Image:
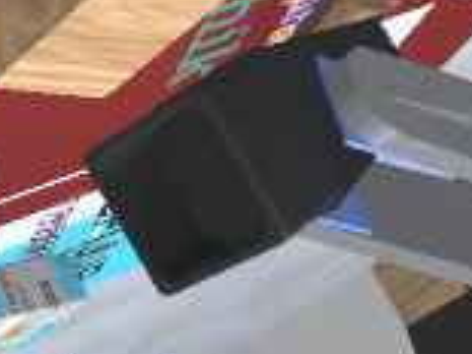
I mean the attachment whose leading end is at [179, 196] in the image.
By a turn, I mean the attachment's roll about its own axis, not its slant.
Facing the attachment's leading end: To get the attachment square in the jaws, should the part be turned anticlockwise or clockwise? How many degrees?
9° anticlockwise
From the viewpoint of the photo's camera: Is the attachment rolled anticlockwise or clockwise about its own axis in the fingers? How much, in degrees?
9° clockwise
